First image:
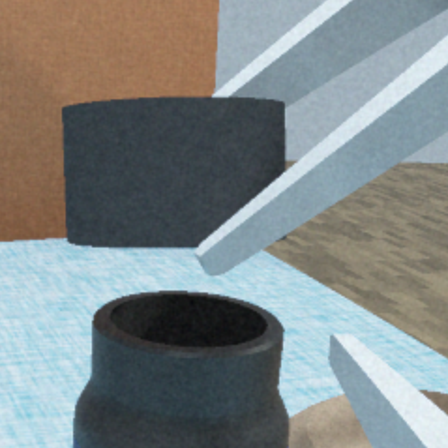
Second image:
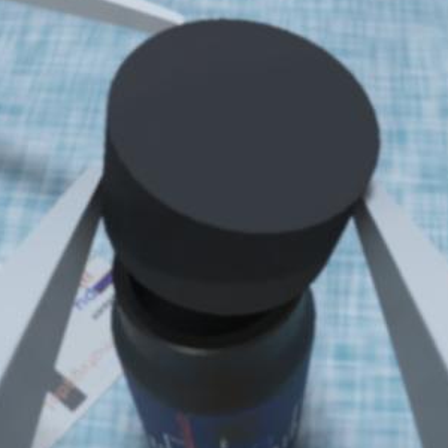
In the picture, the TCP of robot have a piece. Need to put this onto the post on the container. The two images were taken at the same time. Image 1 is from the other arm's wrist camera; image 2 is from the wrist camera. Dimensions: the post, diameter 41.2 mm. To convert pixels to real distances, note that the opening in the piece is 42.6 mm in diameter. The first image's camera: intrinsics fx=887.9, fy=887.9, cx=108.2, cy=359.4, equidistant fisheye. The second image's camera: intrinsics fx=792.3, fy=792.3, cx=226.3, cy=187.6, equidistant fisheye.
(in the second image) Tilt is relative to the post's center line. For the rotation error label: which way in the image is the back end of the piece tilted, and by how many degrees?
Right, 10°
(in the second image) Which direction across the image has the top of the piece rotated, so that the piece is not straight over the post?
Right
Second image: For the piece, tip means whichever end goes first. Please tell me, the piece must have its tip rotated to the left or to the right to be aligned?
To the right.
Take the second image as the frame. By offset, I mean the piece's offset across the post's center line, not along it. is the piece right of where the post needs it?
yes
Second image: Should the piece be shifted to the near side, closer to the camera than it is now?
Yes
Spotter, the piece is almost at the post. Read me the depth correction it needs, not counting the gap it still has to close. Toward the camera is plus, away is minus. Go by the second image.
+2.1 mm
